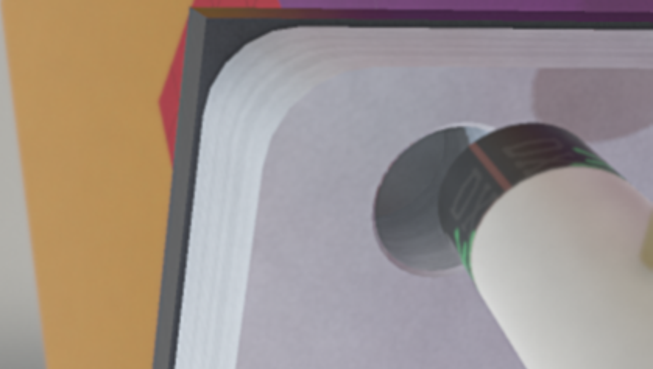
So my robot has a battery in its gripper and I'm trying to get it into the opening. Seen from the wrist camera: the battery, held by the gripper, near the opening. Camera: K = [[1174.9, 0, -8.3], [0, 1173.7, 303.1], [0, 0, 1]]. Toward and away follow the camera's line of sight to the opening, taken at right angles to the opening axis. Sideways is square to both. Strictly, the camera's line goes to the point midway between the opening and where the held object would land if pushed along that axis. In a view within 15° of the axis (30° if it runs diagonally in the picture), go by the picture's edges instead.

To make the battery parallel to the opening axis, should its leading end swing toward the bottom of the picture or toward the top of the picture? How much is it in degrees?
9° down
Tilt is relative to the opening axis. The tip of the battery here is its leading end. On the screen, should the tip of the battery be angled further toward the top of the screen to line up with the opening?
No
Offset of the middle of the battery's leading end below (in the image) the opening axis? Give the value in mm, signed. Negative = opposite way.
-3.8
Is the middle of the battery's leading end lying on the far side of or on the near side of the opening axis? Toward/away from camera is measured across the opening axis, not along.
near side
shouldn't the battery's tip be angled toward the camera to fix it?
yes
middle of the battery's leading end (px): (517, 196)
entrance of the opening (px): (450, 202)
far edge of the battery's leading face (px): (577, 237)
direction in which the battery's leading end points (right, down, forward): [0.11, -0.44, 0.89]
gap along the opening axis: 11.3 mm
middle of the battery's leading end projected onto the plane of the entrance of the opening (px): (456, 159)
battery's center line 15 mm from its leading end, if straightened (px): (618, 257)
